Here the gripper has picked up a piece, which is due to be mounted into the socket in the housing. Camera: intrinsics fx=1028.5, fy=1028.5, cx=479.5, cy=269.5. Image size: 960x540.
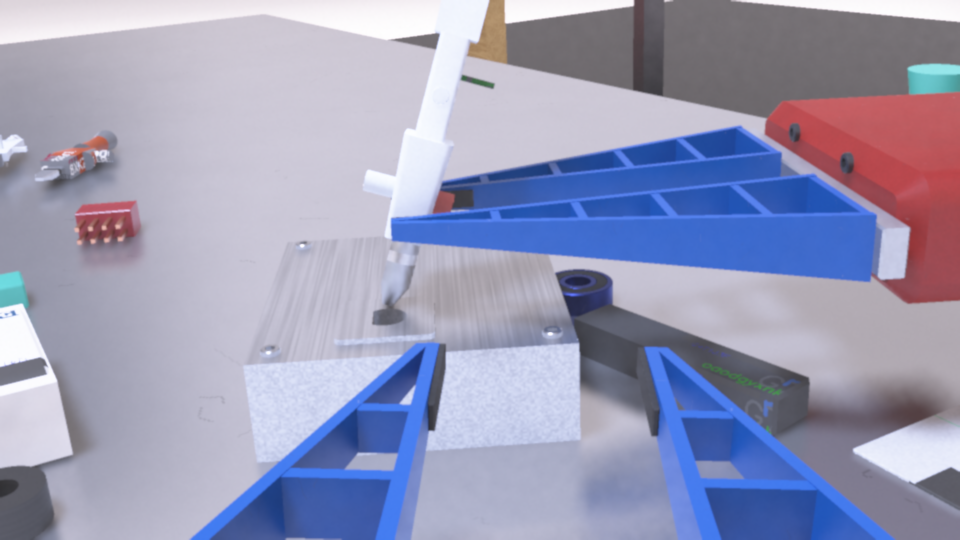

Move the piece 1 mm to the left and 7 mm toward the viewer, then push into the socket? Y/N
No. Swing the piece's rear end 19 degrees to the left and 9 degrees toward the viewer, pivoting on its lower end. Turn it 2 degrees anticlockwise, as seen from its rear end. Then make that move, and guide it straight in.
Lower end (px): (386, 303)
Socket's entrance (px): (385, 316)
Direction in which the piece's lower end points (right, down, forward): [-0.26, 0.95, 0.17]
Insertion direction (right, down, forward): [0.05, 0.93, 0.36]
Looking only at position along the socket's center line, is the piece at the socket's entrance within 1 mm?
Yes
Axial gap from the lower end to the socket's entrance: 1 mm
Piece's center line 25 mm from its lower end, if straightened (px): (378, 208)
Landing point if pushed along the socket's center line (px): (386, 306)
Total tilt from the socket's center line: 21 degrees
